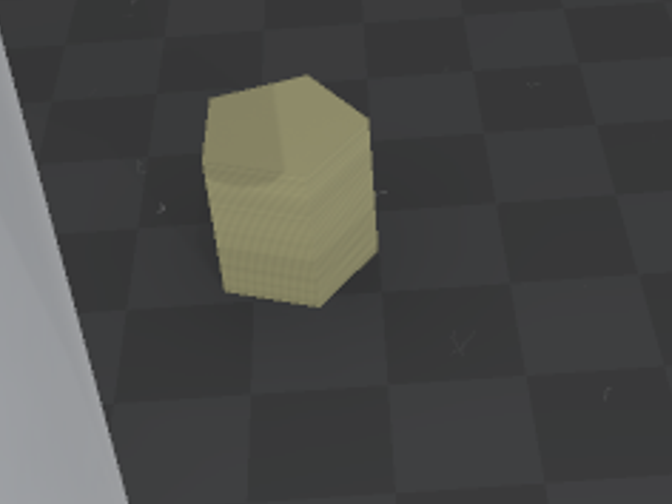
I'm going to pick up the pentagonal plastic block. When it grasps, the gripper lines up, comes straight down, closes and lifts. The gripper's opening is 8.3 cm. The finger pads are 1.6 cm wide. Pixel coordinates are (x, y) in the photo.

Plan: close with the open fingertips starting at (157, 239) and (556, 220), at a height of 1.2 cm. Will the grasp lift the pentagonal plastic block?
Yes.
